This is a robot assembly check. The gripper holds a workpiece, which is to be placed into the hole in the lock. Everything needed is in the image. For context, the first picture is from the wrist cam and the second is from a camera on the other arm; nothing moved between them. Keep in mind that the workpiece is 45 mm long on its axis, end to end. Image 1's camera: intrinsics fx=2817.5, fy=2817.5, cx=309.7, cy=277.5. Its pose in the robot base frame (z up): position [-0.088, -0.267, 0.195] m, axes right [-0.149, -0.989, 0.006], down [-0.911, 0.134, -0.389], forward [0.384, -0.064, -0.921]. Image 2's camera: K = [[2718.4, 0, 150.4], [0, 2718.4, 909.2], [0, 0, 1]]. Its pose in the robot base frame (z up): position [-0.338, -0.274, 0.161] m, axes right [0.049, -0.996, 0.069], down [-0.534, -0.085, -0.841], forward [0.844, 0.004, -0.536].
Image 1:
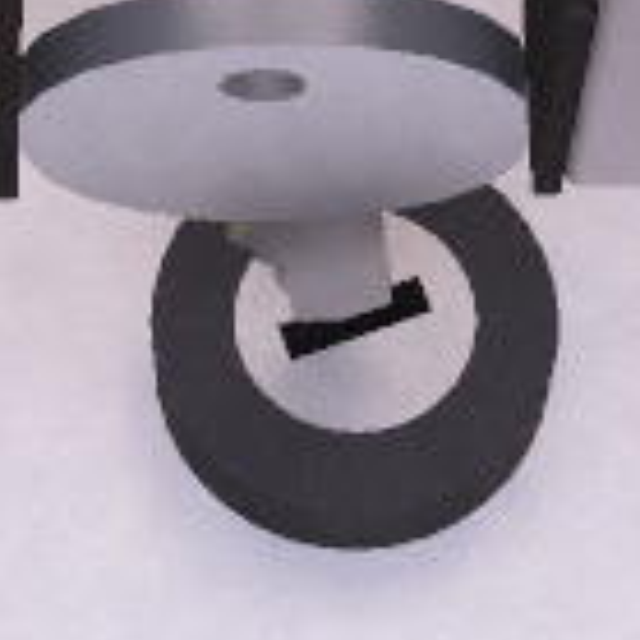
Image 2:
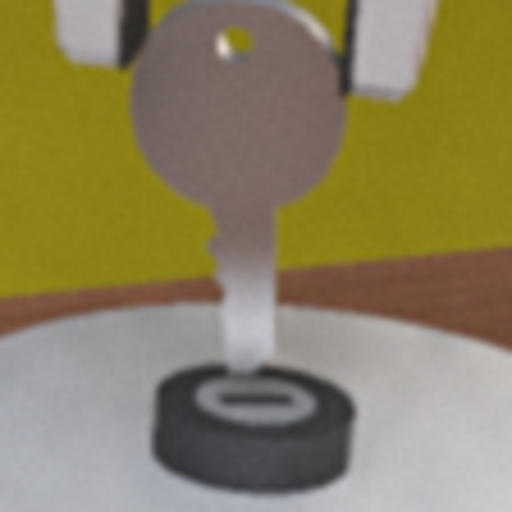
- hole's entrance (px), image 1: (355, 318)
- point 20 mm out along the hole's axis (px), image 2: (270, 240)
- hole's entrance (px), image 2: (255, 400)
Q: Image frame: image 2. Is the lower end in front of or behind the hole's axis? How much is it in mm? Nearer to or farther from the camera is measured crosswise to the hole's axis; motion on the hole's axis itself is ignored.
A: 0.4 mm in front
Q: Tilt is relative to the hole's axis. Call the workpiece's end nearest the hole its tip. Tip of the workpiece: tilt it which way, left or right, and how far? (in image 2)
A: 5° to the left
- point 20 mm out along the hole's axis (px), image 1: (362, 178)
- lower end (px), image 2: (240, 369)
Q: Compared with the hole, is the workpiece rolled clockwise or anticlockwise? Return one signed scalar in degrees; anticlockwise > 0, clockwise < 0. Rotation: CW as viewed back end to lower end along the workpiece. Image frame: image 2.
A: -20
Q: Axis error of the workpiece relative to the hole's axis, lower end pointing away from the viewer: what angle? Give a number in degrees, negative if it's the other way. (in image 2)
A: 5
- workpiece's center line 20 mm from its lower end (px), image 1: (295, 197)
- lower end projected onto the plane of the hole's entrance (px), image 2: (237, 399)
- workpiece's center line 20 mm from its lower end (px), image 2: (239, 212)
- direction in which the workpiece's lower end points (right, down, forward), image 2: [0.03, 0.79, 0.61]
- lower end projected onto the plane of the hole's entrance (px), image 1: (319, 329)
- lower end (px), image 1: (320, 305)
